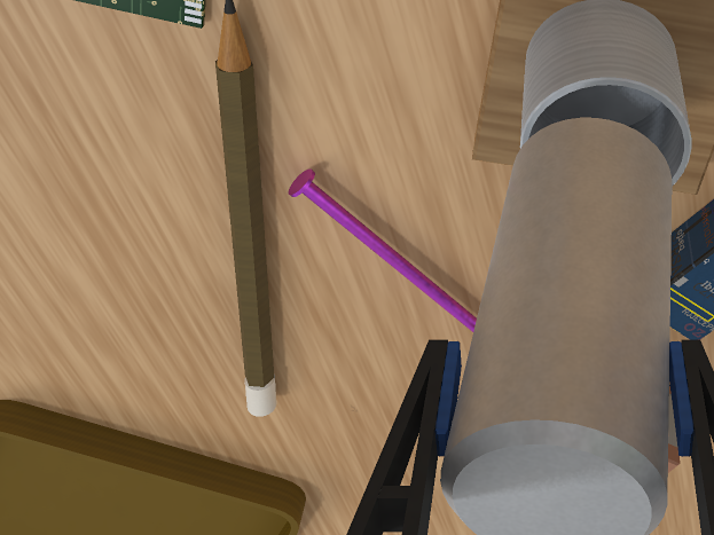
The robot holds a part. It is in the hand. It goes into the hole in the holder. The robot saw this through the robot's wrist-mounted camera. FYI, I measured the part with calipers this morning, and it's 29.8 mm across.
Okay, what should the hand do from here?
Swing the part's tail end 6 deg to the right, pivoting on its leading end. Shift the part 3 mm to the right. Then push it straight in.
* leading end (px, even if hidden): [592, 176]
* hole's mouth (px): [605, 149]
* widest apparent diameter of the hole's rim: 156 px
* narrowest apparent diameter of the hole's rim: 122 px
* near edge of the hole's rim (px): [603, 85]
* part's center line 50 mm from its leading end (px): [565, 392]
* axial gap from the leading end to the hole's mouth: 8 mm
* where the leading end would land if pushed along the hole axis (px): [591, 149]
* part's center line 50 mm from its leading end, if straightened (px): [600, 397]
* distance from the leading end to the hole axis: 3 mm
